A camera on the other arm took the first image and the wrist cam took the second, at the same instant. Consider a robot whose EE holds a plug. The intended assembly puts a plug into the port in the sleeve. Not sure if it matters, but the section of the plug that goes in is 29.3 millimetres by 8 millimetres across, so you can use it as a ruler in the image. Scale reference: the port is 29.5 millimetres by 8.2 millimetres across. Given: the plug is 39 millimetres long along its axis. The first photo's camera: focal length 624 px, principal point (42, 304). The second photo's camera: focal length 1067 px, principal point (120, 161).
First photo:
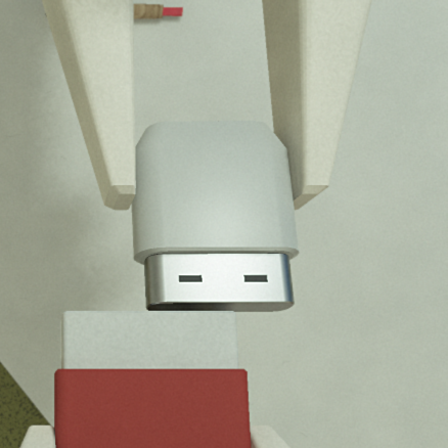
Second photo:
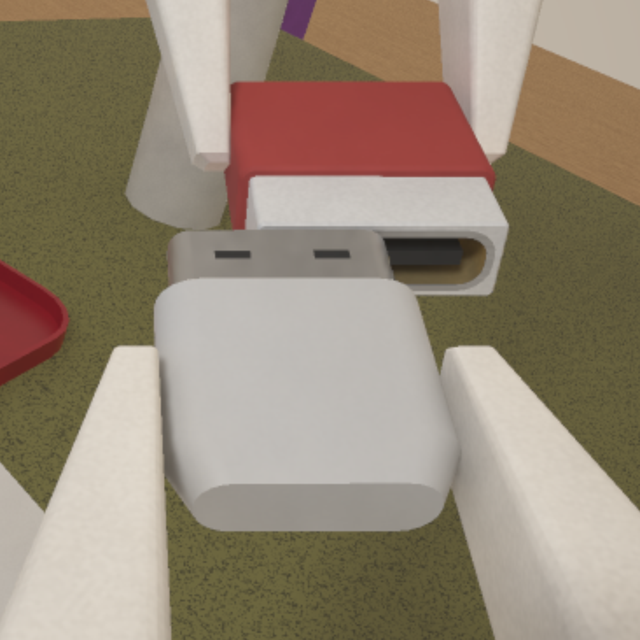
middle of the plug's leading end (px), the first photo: (219, 307)
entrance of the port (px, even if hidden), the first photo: (144, 315)
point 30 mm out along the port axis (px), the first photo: (141, 175)
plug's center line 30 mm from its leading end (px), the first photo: (208, 171)
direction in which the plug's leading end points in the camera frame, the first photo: [0.00, 0.97, -0.25]
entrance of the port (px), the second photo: (378, 261)
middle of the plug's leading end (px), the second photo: (275, 250)
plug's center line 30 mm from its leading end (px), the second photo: (305, 434)
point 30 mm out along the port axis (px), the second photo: (430, 426)
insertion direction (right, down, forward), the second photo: [0.00, -0.55, 0.83]
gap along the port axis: 1.2 mm
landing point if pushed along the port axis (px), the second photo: (274, 244)
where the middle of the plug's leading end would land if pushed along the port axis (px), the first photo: (219, 313)
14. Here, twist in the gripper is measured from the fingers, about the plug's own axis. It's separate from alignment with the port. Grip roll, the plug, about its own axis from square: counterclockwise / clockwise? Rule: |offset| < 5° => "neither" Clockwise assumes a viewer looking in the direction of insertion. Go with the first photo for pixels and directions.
neither
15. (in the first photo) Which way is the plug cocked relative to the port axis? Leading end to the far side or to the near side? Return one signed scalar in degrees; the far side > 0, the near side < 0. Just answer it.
-5.7
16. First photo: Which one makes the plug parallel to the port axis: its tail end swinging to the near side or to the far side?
near side
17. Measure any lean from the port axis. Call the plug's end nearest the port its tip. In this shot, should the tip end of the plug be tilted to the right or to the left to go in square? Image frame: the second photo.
It should be tilted to the left.
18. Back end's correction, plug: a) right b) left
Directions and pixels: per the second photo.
a
